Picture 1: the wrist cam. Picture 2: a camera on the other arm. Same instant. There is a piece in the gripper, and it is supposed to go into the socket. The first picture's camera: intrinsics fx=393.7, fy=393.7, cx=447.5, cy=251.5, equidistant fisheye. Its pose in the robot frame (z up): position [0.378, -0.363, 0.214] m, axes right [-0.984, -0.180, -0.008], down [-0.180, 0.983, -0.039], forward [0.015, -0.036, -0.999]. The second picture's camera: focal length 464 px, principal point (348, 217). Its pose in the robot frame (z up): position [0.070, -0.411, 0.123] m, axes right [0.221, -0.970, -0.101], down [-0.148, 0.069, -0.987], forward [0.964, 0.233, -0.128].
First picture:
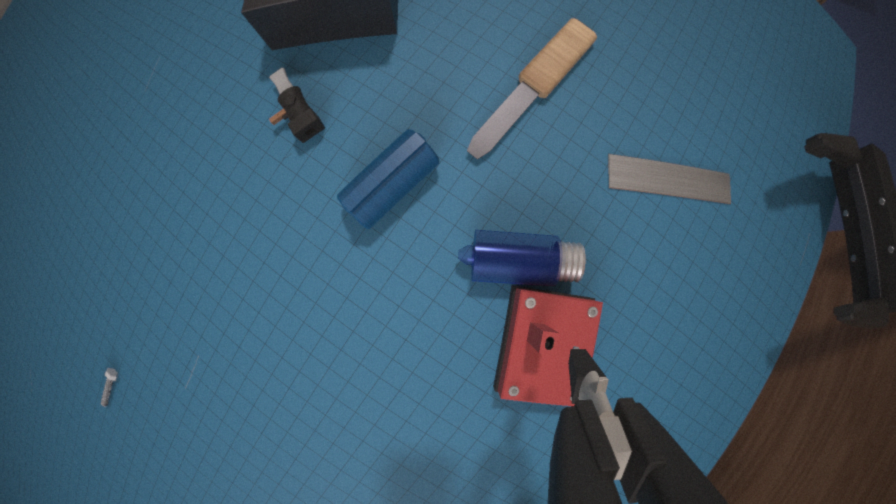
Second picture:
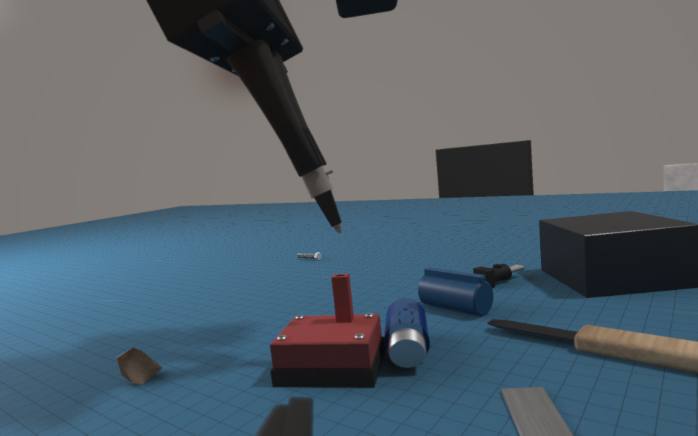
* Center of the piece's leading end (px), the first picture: (574, 348)
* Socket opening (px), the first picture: (549, 343)
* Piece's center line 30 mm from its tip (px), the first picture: (592, 399)
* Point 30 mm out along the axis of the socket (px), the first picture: (570, 359)
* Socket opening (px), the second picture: (340, 275)
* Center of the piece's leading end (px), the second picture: (340, 233)
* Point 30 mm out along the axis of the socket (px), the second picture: (335, 226)
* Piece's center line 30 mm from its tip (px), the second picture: (319, 186)
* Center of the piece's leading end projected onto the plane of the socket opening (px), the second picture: (345, 276)
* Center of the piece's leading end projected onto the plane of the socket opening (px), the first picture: (555, 336)
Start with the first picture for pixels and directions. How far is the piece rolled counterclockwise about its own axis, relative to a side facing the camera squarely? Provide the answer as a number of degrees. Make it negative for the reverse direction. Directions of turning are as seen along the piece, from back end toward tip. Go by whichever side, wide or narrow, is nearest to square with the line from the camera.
-25.0
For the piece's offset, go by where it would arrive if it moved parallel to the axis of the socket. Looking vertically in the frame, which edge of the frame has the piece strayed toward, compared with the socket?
The top edge
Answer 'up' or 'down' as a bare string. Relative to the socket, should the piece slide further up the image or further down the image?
down
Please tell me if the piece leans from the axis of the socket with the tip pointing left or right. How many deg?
Right, 5.1°
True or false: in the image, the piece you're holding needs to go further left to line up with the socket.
True
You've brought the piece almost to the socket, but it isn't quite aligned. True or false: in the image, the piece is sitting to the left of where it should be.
False
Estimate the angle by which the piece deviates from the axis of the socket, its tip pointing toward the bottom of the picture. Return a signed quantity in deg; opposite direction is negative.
-19.1
